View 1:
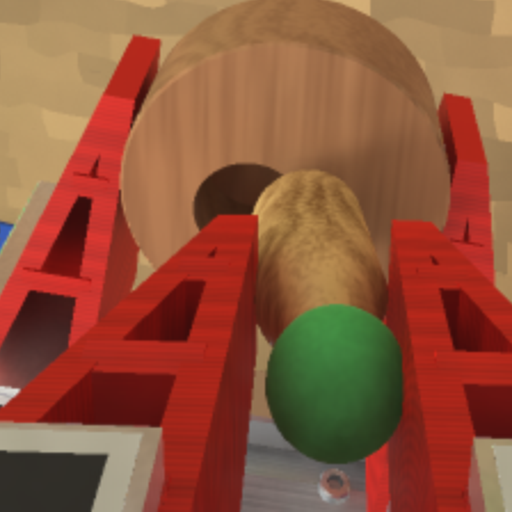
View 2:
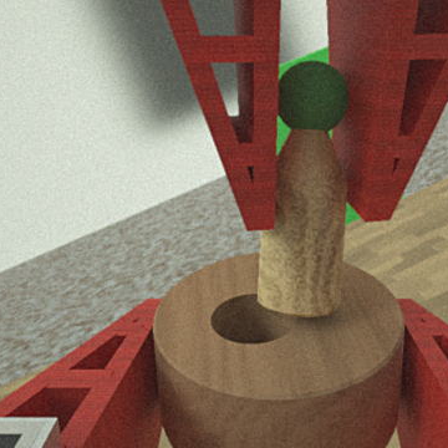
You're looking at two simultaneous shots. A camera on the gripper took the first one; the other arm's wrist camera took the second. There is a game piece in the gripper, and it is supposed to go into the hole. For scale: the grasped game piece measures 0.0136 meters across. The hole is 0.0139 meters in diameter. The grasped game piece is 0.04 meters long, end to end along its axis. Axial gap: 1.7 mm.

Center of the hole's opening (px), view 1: (248, 211)
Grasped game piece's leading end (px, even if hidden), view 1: (306, 221)
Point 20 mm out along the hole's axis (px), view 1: (228, 325)
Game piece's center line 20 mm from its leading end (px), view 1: (321, 301)
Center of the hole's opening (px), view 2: (253, 316)
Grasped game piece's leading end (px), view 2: (298, 303)
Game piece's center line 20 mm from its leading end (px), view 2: (306, 182)
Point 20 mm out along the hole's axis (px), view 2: (250, 201)
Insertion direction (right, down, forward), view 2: [0.01, 0.97, 0.25]
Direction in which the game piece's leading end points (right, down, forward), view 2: [-0.06, 1.00, 0.01]
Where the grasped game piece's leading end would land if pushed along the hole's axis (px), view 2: (298, 312)
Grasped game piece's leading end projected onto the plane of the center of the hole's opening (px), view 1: (307, 213)

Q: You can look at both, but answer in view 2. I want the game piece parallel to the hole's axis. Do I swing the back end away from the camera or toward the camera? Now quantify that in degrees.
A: 13.5° toward

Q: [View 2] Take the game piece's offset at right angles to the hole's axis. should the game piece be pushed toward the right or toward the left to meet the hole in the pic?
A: toward the left

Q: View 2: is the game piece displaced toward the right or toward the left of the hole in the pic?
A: toward the right

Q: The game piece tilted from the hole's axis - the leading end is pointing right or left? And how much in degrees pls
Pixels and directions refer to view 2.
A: 4.3° left

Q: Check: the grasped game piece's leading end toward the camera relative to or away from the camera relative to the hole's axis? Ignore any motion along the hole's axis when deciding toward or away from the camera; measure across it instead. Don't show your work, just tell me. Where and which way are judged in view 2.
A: Away

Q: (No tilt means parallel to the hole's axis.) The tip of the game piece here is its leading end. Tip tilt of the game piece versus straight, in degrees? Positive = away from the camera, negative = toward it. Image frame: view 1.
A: +13.2°

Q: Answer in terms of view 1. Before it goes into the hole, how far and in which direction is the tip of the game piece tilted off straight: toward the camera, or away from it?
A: 13.2° away from the camera
